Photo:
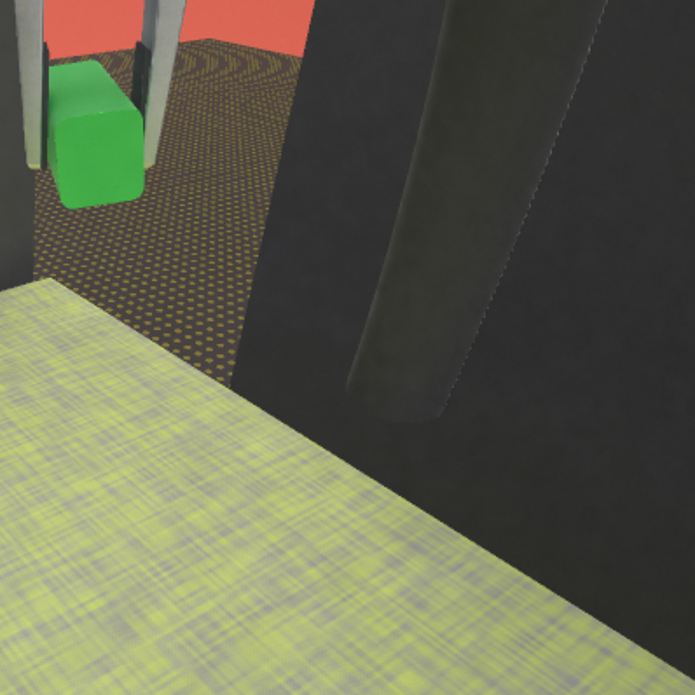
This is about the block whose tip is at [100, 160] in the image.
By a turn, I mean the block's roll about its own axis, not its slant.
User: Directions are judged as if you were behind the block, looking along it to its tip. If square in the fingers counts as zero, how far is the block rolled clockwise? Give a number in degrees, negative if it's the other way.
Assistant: +7.1
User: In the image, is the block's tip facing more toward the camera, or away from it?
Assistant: Toward
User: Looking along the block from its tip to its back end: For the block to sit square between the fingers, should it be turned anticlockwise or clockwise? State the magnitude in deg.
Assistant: Clockwise, 7.1°
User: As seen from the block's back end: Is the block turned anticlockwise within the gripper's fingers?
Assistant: No
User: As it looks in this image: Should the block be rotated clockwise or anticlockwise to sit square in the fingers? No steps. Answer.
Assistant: Clockwise
